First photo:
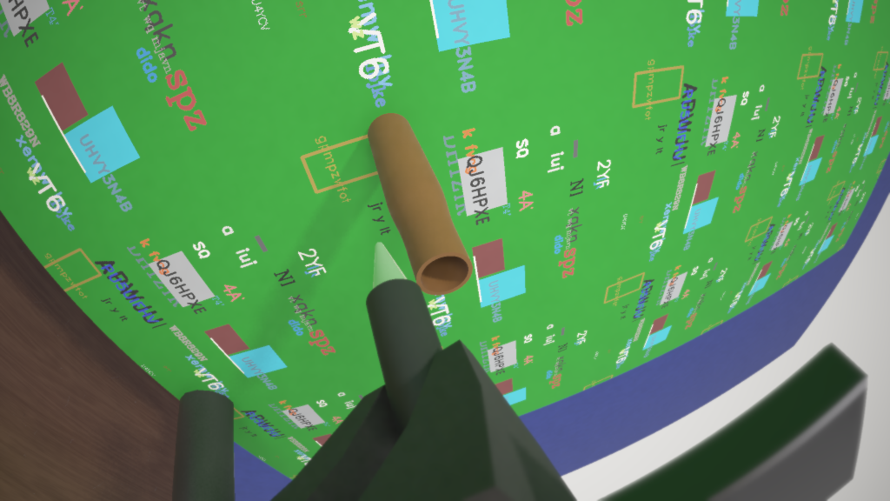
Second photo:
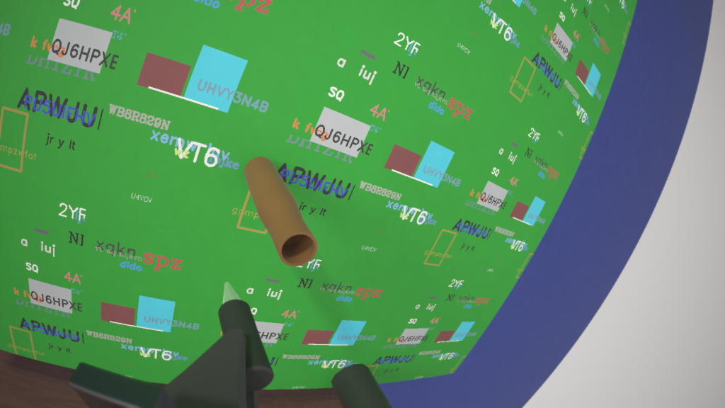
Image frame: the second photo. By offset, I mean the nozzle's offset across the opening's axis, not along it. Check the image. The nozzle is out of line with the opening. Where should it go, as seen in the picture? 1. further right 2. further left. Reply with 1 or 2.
1
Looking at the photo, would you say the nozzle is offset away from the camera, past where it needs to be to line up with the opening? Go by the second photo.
No
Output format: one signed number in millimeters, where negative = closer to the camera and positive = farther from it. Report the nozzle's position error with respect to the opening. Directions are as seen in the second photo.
-5
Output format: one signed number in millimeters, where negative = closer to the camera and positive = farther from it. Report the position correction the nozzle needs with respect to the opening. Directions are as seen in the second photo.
5
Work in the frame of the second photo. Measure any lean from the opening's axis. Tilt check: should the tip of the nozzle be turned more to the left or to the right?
right
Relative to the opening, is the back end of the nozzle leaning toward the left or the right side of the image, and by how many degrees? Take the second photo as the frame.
Toward the right side, 2 degrees
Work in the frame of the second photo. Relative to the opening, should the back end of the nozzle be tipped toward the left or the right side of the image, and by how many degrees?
Toward the left side, 2 degrees
